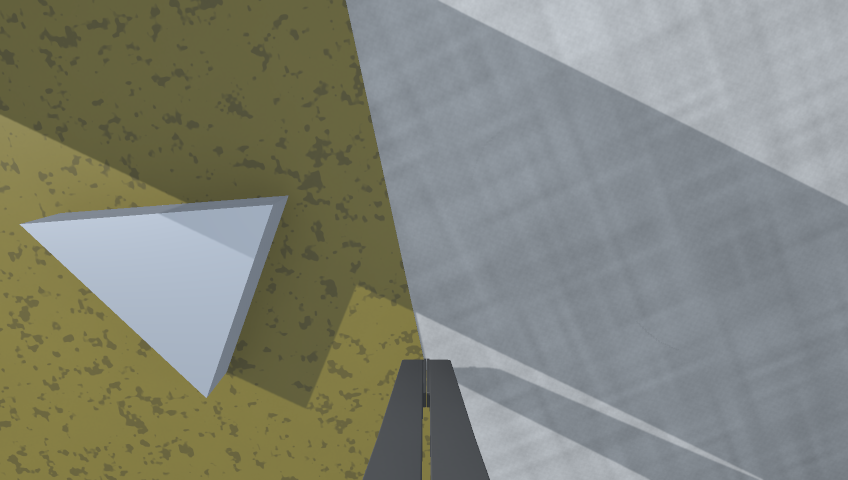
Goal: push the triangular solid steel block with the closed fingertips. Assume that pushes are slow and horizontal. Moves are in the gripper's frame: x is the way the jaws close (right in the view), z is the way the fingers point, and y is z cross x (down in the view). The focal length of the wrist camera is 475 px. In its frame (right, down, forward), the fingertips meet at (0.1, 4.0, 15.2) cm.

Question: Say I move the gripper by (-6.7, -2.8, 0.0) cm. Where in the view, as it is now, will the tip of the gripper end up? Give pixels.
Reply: (208, 283)

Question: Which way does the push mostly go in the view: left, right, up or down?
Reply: left

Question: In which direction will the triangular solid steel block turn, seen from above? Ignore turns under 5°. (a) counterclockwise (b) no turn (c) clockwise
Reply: b
